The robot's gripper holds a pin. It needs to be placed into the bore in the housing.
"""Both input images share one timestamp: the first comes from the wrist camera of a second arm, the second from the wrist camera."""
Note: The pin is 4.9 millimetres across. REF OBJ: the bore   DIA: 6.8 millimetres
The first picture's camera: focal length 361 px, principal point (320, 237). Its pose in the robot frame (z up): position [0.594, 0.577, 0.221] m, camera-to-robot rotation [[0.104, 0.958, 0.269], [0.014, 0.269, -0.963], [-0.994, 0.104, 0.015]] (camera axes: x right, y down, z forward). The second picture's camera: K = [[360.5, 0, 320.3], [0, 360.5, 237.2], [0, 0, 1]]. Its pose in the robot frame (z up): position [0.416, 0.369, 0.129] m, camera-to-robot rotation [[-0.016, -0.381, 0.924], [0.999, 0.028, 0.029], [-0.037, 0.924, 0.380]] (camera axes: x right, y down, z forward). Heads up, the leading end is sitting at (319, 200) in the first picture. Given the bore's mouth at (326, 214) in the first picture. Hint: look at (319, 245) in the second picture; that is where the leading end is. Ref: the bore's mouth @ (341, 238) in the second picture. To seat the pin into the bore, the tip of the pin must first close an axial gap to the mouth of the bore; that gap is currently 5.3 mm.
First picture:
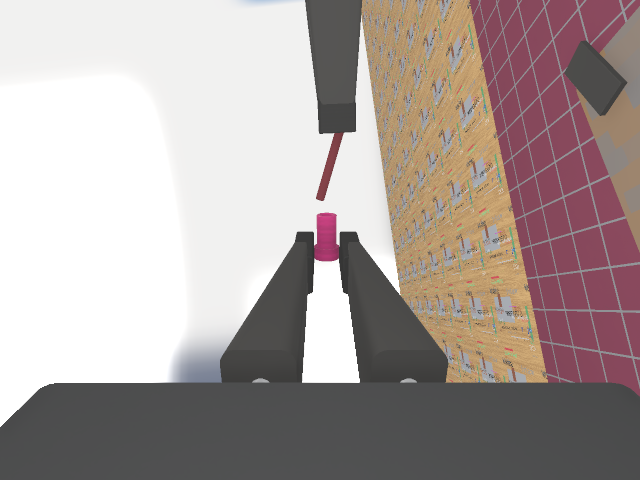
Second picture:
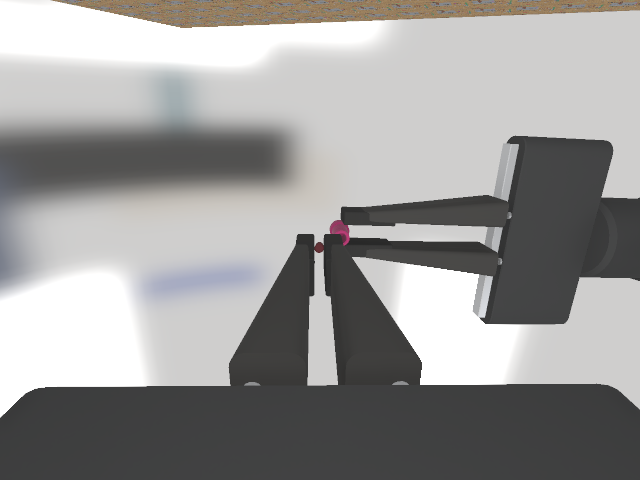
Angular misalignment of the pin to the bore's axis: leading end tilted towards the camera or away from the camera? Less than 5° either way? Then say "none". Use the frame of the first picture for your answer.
none

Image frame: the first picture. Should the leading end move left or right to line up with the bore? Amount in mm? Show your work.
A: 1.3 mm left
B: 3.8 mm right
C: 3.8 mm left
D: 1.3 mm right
Leading end at (319, 200), bore at (326, 214)
Gap along the axis ≈ 5.3 mm
Pushed straight in, it lands at (319, 209)
Its miss has a component of 7.0 px left
Scale that way ≈ 1.82 px/mm
Offset = 7.0 / 1.82 = 3.8 mm
So: B

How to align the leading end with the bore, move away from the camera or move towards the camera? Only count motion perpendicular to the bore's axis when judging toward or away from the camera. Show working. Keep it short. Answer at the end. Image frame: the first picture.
The first picture: leading end at (319, 200), bore at (326, 214)
The second picture: leading end at (319, 245), bore at (341, 238)
Let g be the gap along the axis, d the offset away from the first picture's camera, and s the offset to the right in the first picture
s ≈ -3.8 mm
In the first picture it looks 8.2 mm out along the axis: 0.98 g + 0.21 d = 8.2
In the second picture it looks -14.8 mm across the axis (right is positive): -0.95 d + 0.31 s = -14.8
Solving: g = 5.3 mm, d = 14.3 mm
So: Towards

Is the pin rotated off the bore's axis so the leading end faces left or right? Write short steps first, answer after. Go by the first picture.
Leading end at (319, 200)
30 mm back along its center line: (334, 147)
If it were straight, that would be at (319, 145)
The difference has a component of 15.5 px right
At about 1.84 px/mm, that's 15.5 / 1.84 = 8.4 mm
Its rear end leans asin(8.4 / 30) = 16° that way, so its leading end points left
So: Left
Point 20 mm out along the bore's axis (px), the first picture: (326, 176)
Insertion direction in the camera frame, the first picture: [0.00, 0.96, 0.27]
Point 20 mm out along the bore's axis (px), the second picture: (344, 248)
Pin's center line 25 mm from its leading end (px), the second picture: (319, 246)
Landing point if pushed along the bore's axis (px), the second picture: (319, 243)

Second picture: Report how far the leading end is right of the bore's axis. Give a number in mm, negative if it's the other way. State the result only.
-14.8

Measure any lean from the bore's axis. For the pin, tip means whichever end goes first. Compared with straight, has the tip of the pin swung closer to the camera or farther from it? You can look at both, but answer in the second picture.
farther
